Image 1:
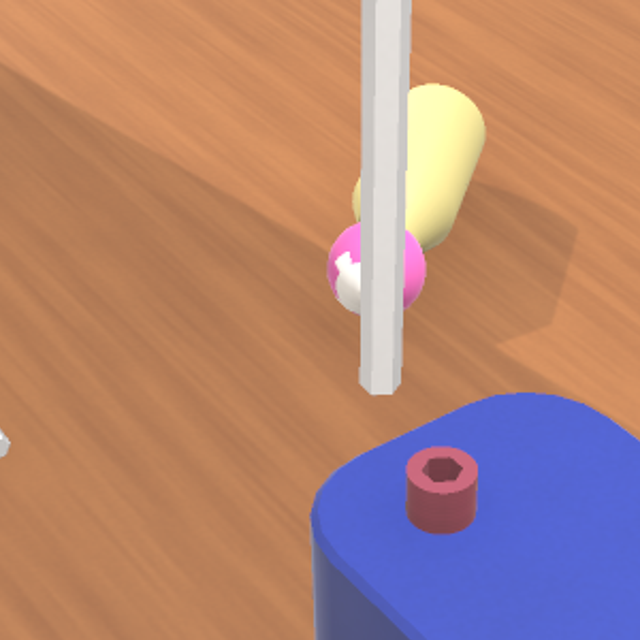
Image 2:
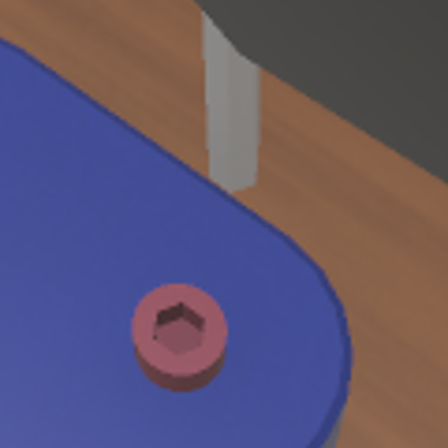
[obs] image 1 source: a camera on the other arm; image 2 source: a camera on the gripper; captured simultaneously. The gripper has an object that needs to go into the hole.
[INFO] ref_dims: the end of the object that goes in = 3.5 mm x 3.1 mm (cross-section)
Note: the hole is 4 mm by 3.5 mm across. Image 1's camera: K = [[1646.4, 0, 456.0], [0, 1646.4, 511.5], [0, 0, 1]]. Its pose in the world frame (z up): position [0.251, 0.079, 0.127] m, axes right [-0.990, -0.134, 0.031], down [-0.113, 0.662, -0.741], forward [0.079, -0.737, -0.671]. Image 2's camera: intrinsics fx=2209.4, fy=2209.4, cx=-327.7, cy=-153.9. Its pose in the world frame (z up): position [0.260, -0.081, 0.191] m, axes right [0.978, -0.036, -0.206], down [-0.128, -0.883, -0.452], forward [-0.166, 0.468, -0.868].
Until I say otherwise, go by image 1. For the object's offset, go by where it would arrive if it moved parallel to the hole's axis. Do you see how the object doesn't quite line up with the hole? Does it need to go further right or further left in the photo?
It needs to go further right.
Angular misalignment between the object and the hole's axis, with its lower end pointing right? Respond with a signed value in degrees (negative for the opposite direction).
-1
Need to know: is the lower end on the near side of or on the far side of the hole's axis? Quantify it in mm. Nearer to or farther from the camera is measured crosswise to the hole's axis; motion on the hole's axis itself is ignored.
Near side, 6.0 mm
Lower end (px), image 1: [380, 385]
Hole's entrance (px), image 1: [442, 469]
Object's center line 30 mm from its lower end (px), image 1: [385, 64]
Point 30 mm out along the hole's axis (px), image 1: [451, 192]
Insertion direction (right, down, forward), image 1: [-0.03, 0.74, 0.67]
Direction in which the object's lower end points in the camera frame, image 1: [-0.04, 0.73, 0.68]
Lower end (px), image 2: [233, 170]
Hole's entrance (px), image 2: [179, 328]
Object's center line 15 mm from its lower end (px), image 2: [232, 89]
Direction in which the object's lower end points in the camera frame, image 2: [0.22, 0.46, 0.86]
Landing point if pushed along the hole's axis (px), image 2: [231, 233]
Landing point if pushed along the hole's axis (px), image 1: [380, 511]
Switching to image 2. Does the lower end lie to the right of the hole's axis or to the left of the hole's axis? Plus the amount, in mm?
Right, 3.7 mm
